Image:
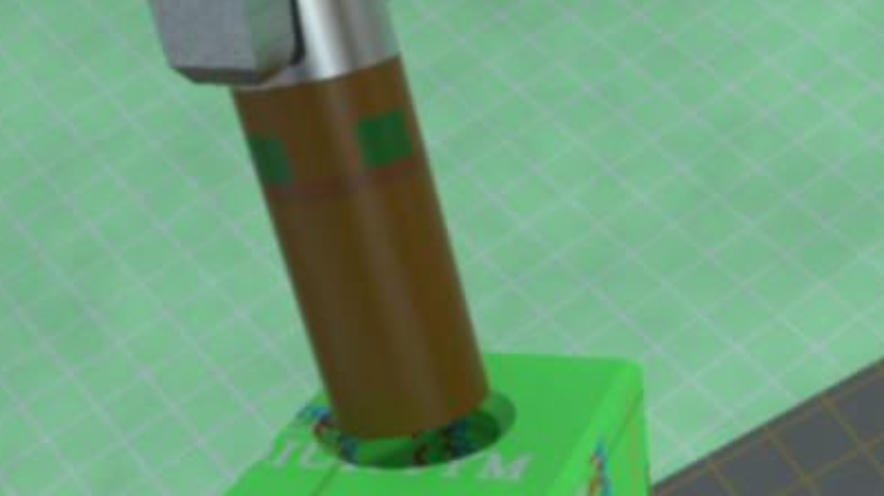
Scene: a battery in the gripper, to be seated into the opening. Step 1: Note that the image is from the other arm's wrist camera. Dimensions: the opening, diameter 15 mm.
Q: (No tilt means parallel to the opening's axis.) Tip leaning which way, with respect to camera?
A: Toward the camera.
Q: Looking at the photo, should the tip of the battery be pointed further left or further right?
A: It should be pointed further left.
